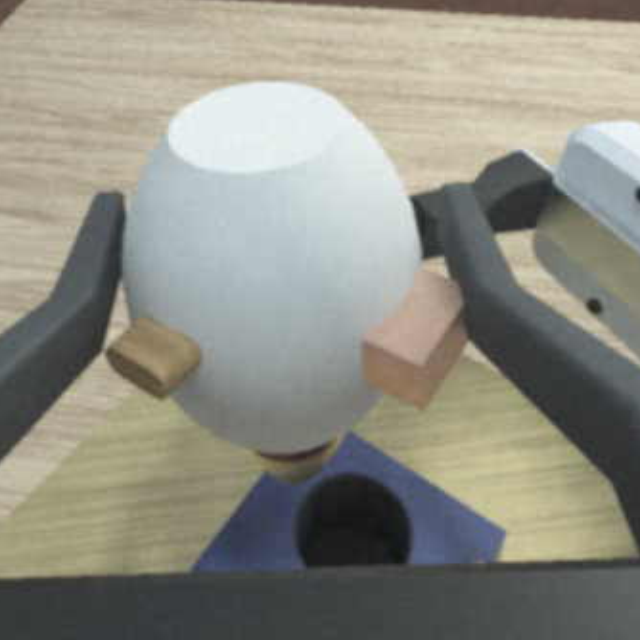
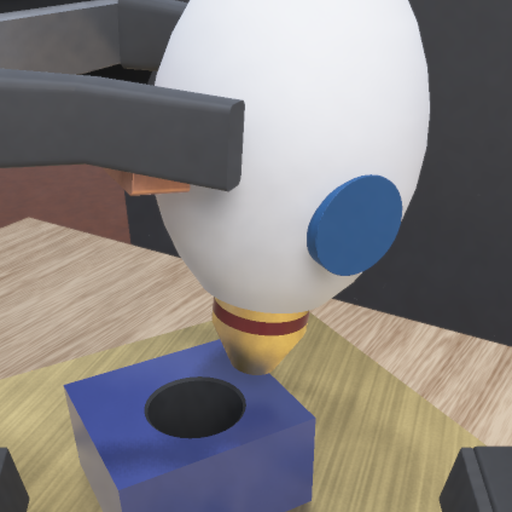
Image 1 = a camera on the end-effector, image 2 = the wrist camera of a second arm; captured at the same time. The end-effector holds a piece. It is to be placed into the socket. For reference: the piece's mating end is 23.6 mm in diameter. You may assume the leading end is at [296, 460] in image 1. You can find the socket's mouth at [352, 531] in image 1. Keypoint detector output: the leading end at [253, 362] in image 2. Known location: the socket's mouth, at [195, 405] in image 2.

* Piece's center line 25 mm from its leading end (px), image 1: [286, 380]
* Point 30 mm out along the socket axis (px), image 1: [357, 452]
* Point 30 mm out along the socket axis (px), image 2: [186, 302]
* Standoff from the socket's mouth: 9 mm
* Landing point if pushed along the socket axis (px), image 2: [253, 390]
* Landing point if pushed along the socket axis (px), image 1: [296, 482]
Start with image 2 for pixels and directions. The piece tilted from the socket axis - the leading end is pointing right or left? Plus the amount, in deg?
8° left
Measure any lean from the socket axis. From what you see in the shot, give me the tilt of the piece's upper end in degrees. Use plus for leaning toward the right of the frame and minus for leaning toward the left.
8°
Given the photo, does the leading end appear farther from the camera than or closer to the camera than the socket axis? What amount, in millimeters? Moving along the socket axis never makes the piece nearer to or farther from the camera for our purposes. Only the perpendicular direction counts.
6 mm farther
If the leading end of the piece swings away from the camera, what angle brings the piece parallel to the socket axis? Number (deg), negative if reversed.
0
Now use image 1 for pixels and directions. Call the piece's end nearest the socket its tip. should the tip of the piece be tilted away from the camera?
yes
